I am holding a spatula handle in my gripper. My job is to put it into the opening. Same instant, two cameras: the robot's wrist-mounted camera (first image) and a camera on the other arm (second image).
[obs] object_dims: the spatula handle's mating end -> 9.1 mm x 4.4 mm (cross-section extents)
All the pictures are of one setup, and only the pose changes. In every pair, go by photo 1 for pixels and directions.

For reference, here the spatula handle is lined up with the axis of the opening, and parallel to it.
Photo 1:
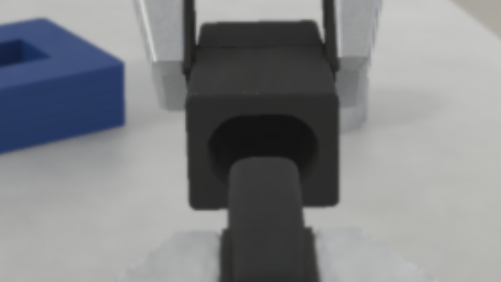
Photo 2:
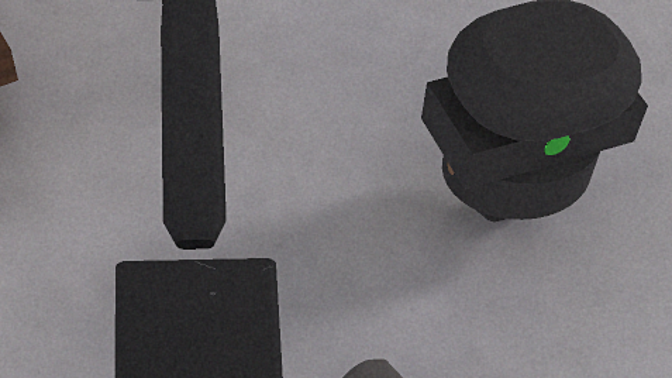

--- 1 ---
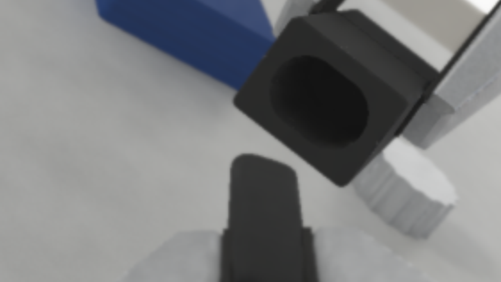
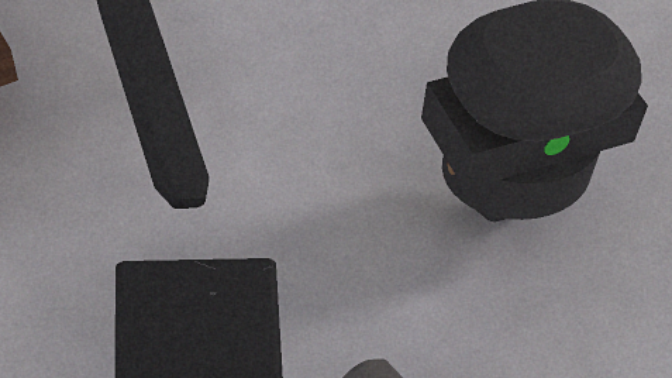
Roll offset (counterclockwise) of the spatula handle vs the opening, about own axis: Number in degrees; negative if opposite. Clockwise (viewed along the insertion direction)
+18
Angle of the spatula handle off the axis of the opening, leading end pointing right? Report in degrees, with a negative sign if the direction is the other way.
-12
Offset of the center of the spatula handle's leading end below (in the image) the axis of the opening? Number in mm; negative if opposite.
+7.0
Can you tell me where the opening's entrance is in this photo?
(318, 102)
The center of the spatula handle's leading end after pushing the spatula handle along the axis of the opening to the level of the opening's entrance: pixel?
(290, 149)
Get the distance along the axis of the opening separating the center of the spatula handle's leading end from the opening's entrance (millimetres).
19.5

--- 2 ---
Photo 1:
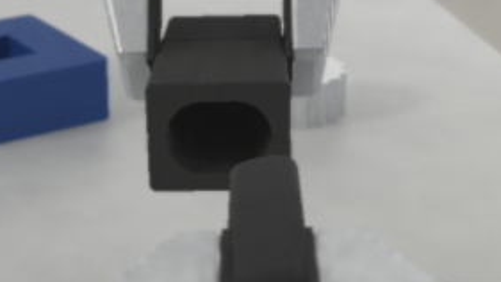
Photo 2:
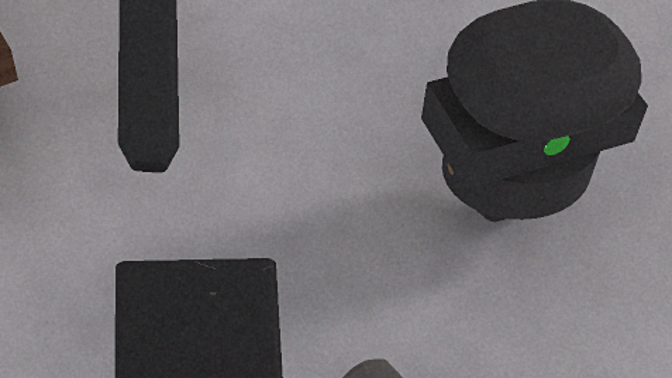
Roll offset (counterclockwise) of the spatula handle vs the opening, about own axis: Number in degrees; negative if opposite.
+10
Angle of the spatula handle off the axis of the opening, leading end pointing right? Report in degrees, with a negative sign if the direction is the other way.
0
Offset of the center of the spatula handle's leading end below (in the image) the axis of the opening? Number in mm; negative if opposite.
-1.0
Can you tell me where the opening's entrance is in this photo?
(218, 137)
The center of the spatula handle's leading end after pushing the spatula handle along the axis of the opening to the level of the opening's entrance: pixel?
(262, 131)
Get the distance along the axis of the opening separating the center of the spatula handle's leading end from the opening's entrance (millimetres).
20.0
